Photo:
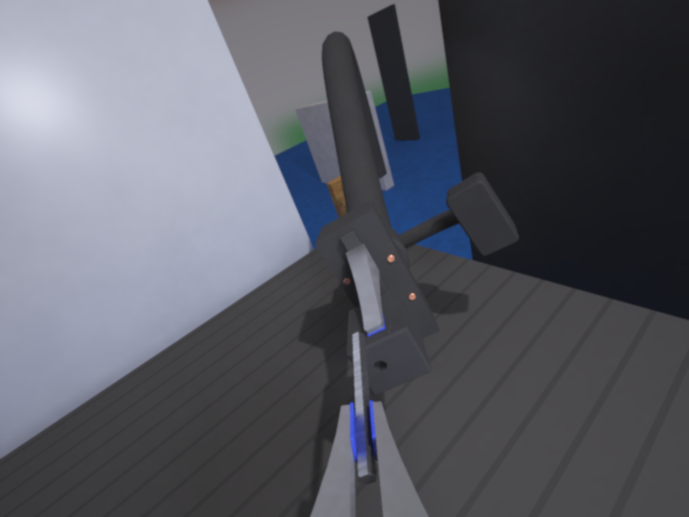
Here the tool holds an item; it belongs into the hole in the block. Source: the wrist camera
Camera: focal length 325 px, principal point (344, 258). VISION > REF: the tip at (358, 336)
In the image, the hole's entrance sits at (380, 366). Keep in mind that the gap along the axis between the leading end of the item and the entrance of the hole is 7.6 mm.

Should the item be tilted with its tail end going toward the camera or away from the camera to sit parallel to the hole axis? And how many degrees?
toward, 9 deg

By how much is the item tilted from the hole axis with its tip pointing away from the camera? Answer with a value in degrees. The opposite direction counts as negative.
-9

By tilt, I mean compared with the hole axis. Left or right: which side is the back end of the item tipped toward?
Right

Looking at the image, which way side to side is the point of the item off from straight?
Left

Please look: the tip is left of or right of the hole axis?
left

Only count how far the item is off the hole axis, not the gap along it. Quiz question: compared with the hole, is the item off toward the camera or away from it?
Toward it

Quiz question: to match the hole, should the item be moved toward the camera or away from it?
Away from it

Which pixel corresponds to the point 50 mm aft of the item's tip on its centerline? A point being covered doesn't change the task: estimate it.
(365, 446)

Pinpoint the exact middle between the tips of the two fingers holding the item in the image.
(362, 412)

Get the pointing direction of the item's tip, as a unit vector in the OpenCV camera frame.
[-0.01, -0.47, 0.88]

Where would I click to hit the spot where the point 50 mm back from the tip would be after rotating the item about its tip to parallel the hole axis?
(358, 429)
